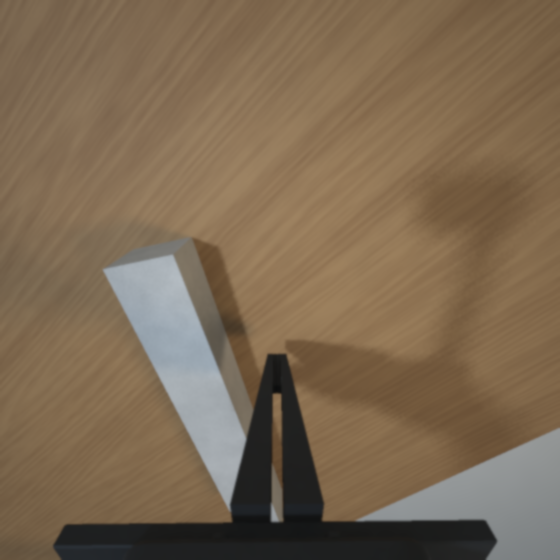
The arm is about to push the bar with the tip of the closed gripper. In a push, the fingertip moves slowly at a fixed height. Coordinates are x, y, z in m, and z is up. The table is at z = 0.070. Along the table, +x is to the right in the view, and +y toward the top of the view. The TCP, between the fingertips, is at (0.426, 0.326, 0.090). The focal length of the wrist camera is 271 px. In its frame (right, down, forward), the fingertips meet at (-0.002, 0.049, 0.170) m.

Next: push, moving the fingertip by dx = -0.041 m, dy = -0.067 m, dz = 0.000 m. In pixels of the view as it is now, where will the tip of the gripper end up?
(221, 430)

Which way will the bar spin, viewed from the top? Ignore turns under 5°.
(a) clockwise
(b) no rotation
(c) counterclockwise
b
